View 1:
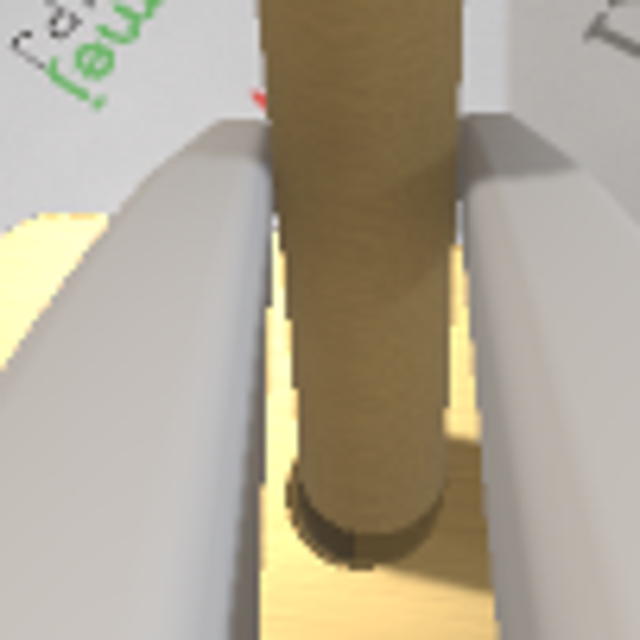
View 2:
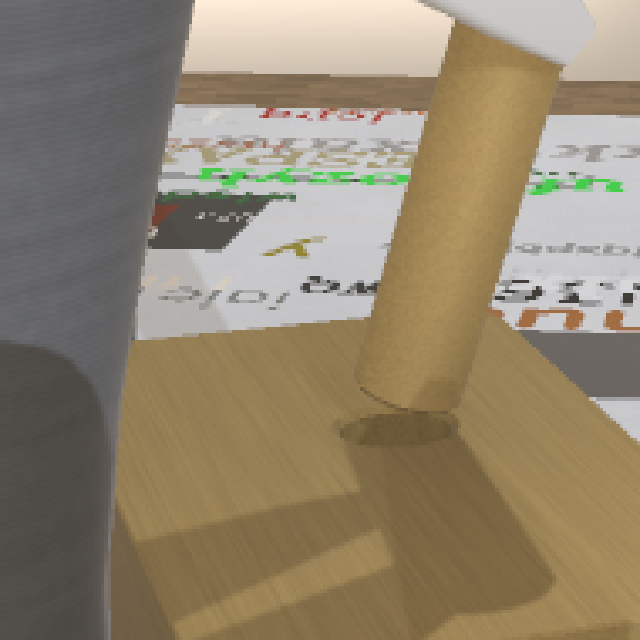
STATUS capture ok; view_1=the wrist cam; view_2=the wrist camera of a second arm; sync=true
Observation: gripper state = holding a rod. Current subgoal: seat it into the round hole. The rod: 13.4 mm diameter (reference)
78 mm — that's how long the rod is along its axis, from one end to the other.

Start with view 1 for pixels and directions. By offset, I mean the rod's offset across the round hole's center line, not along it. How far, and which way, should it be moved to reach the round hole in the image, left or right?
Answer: 1.7 mm left
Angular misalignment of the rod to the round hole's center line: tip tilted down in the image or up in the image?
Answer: down
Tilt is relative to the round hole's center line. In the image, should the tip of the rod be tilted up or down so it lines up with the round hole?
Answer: up
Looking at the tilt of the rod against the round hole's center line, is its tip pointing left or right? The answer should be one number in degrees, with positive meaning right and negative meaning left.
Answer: -10
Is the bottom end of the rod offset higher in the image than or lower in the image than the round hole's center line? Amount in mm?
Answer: 0.6 mm higher
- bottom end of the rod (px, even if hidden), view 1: [373, 471]
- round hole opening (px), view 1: [365, 489]
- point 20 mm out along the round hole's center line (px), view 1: [318, 439]
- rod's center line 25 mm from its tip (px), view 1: [370, 337]
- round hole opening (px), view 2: [396, 424]
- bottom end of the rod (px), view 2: [405, 392]
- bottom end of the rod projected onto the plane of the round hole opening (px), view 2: [406, 428]
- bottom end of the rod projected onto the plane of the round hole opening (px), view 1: [383, 482]
